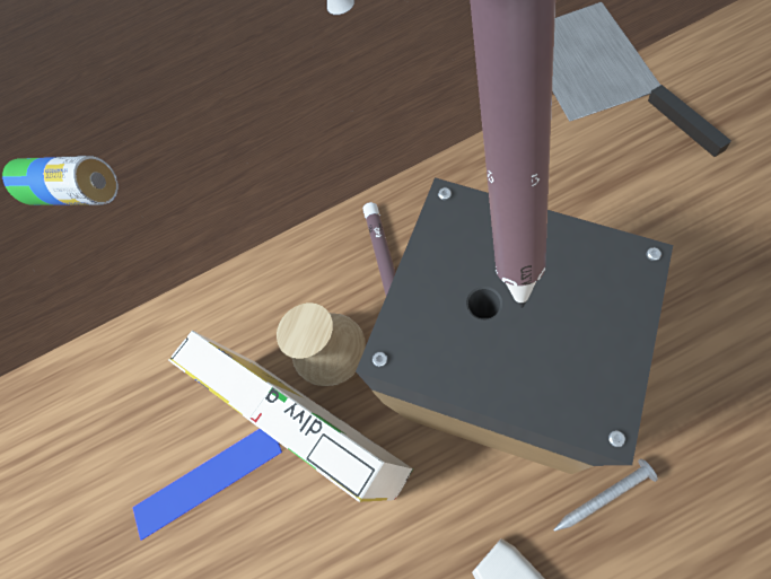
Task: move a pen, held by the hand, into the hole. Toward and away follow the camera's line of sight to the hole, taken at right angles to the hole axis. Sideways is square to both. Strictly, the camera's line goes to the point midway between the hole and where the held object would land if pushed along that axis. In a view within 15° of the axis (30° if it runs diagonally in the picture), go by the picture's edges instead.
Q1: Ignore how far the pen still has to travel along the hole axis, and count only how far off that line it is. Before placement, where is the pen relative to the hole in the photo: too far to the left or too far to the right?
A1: It's too far to the right.

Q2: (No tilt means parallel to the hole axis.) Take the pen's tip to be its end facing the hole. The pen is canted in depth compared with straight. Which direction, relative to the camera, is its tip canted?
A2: Toward the camera

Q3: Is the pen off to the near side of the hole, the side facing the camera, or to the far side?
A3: near

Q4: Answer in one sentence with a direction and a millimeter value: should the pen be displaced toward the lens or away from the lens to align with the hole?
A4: It should be displaced 12.9 mm away from the lens.

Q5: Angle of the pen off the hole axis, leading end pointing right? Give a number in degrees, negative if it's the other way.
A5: 15

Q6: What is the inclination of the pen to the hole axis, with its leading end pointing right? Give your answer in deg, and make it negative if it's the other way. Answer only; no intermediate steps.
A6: 15
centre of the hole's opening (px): (484,303)
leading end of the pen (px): (521,306)
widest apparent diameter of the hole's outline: 32 px
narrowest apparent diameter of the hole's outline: 30 px
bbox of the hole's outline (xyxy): [468, 288, 500, 318]
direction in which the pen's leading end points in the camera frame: [0.17, 0.58, 0.80]
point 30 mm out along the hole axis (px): (496,257)
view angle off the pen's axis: 37°
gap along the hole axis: 37.8 mm
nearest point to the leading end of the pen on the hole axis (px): (500,241)
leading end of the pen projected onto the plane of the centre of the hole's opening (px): (498,351)
